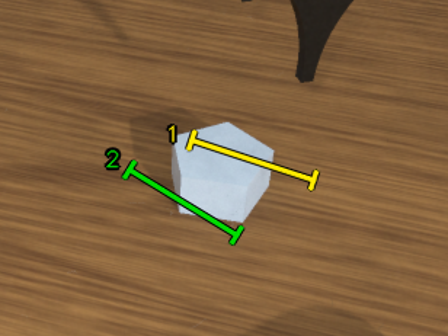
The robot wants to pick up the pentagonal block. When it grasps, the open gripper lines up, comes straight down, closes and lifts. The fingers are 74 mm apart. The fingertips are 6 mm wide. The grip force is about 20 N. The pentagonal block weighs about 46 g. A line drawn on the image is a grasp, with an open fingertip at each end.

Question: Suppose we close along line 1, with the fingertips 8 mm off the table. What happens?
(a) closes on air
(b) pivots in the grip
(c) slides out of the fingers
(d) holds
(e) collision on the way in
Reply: c
